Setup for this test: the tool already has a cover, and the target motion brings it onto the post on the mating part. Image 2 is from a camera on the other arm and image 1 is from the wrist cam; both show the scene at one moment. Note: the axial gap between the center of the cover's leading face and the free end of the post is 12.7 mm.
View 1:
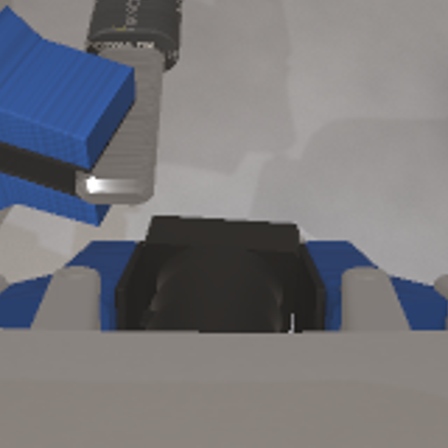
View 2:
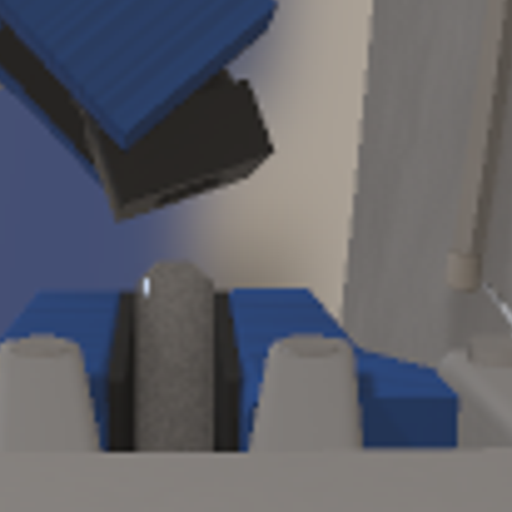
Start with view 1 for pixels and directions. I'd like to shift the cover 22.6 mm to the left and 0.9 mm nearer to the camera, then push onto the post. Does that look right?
No. Tilt the cover's rear end 7° to the right and 19° further from the camera, pivoting on its leading end. Twist it 3° clockwise, as seen from its rear end. Then make that move, and push it straight on.
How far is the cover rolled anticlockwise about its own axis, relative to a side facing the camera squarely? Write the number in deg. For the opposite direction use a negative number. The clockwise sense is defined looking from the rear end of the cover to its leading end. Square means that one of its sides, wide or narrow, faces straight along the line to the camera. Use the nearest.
5
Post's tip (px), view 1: (113, 198)
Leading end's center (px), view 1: (223, 259)
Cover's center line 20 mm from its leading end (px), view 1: (213, 329)
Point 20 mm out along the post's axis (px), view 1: (103, 283)
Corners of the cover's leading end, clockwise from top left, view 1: (150, 213), (299, 222), (291, 302), (154, 292)
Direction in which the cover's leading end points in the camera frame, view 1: [0.11, -0.56, 0.82]
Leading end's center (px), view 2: (190, 190)
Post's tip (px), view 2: (174, 268)
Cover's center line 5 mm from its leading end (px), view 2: (176, 153)
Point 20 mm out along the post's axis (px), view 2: (174, 87)
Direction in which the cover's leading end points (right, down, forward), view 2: [0.33, 0.94, 0.00]
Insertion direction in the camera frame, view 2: [0.00, 1.00, -0.10]
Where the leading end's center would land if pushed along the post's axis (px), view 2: (190, 290)
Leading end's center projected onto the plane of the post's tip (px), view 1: (223, 207)
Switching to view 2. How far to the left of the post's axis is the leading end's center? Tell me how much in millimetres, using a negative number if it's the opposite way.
-1.8
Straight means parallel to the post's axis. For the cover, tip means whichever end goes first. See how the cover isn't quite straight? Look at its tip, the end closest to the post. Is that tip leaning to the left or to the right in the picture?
Right
